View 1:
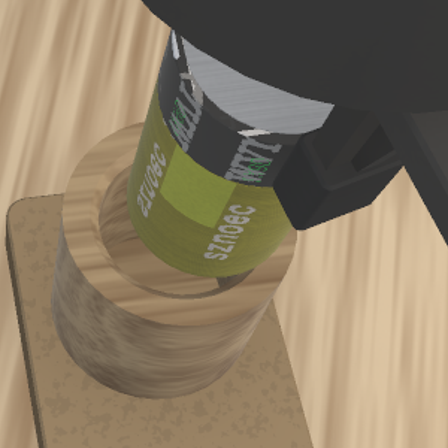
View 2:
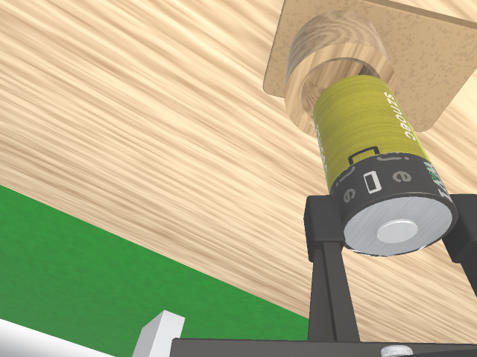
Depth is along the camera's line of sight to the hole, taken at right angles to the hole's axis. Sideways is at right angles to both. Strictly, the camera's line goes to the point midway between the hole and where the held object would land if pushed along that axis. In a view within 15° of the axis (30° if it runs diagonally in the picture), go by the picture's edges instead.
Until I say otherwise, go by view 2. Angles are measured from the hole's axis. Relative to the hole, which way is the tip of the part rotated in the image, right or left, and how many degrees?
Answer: Left, 5.4 degrees
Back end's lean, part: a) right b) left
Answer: a
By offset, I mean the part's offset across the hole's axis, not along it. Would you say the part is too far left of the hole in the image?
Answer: No
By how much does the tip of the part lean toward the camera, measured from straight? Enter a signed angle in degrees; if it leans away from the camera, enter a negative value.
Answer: 5.2°
